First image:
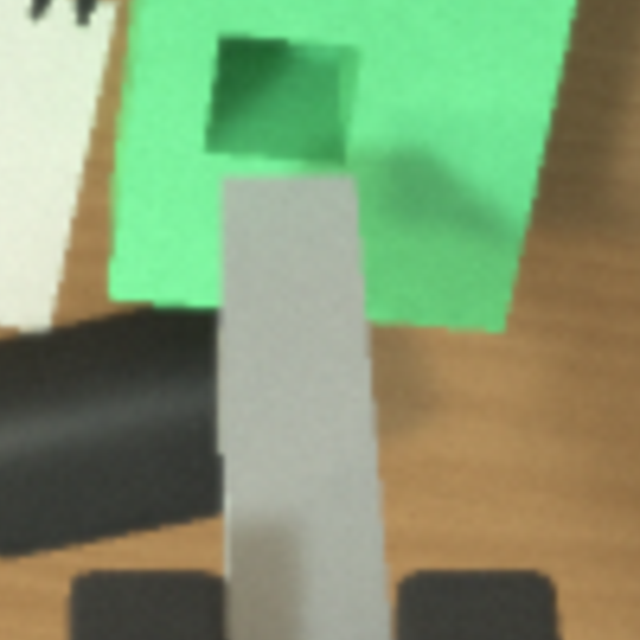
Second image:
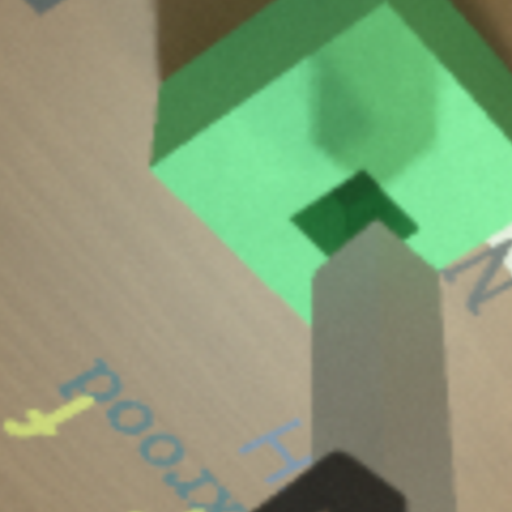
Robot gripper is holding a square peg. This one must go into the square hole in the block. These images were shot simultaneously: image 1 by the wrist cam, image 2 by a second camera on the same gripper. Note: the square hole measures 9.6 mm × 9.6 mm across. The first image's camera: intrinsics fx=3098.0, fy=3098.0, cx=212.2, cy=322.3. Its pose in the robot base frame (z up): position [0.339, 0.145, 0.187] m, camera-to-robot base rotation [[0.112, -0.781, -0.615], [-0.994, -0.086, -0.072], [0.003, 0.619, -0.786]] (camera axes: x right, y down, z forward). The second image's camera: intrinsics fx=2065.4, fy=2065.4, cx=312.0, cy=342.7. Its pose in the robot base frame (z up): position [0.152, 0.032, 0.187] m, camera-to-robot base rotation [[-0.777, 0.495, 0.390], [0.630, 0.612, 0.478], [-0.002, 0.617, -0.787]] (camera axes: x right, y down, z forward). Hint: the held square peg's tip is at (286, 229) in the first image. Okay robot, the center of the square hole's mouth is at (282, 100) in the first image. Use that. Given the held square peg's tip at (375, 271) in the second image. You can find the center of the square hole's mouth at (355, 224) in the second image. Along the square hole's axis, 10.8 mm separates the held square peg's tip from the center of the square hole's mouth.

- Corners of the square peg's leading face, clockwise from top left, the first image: (219, 175), (355, 174), (351, 282), (219, 283)
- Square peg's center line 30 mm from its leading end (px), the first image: (301, 545)
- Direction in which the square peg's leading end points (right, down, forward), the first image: [-0.01, -0.62, 0.79]
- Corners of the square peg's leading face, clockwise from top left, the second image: (312, 271), (376, 219), (439, 271), (375, 322)
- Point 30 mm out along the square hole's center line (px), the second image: (359, 416)
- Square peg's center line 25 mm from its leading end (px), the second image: (381, 441)
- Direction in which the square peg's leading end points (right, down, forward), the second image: [0.01, -0.61, 0.79]
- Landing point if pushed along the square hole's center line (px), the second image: (373, 207)
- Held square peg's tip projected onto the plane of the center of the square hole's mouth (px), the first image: (282, 133)
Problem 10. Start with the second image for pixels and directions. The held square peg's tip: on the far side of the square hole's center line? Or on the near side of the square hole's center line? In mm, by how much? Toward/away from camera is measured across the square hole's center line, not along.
Near side, 2 mm
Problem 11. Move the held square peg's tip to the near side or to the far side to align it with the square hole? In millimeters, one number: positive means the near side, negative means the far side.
-2
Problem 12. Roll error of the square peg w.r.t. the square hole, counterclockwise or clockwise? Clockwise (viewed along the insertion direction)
Counterclockwise
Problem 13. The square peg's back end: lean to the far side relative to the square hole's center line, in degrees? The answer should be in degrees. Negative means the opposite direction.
0
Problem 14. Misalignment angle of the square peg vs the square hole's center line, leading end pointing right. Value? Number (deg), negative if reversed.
0
